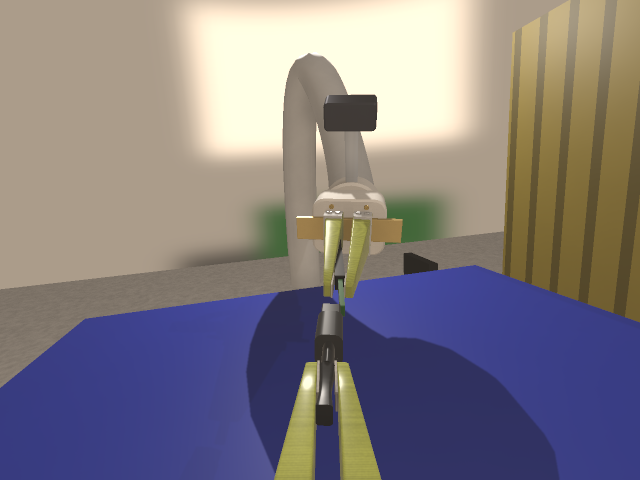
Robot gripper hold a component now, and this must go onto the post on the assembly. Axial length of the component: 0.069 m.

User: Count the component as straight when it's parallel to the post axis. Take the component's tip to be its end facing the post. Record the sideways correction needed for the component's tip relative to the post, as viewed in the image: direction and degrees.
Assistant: Left, 3°
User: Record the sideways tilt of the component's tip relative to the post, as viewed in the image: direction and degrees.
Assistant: Right, 3°
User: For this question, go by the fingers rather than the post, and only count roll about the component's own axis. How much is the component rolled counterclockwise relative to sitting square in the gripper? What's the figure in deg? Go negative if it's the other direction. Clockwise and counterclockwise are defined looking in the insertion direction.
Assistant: 0
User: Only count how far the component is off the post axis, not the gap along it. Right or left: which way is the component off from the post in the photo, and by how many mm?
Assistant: Left, 6.5 mm
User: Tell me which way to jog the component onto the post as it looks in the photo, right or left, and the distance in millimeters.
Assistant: Right, 6.5 millimeters
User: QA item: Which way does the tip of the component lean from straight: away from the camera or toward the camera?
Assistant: The tip leans 5° away from the camera.
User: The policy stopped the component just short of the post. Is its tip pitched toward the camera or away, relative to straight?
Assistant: Its tip is pitched away from the camera.
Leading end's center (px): (331, 315)
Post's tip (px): (342, 311)
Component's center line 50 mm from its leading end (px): (326, 376)
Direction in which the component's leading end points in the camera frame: [0.07, -0.28, 0.96]
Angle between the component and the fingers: 6 degrees
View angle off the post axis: 34 degrees
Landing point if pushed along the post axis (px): (331, 311)
